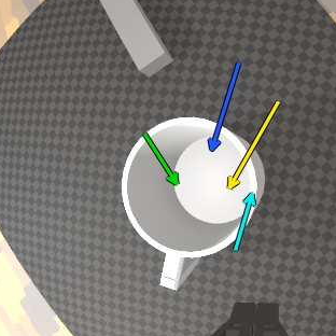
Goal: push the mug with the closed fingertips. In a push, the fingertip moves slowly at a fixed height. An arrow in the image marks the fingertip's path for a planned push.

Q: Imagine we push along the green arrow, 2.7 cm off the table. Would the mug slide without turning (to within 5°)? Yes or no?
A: No
